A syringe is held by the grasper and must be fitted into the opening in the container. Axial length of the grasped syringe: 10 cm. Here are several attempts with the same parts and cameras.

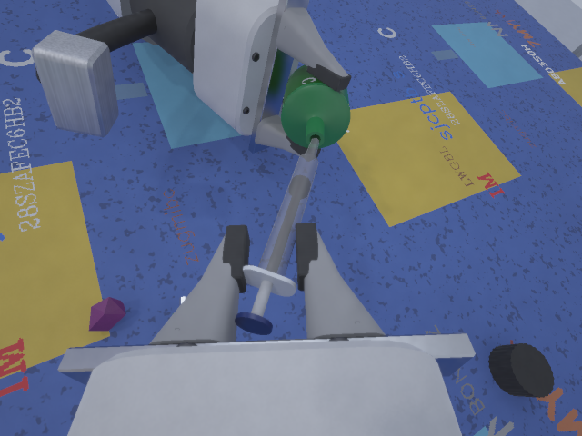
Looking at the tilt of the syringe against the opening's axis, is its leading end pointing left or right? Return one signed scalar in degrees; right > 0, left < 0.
10

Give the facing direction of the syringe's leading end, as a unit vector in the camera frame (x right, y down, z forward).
[0.24, -0.72, 0.65]

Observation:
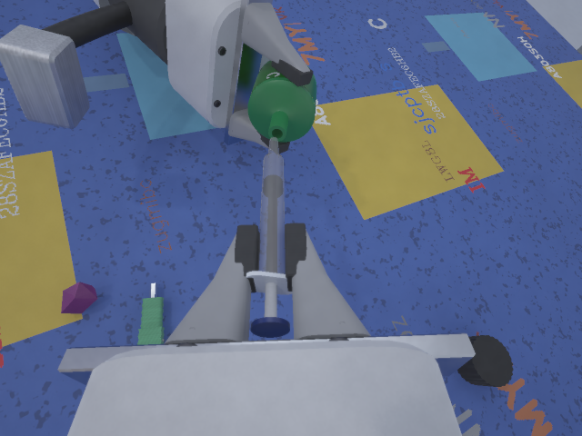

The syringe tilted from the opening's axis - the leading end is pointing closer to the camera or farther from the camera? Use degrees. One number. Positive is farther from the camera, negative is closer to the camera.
3

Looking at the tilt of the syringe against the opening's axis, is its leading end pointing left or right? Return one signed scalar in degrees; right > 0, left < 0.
-6

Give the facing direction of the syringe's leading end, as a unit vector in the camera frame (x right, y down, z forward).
[-0.03, -0.74, 0.68]
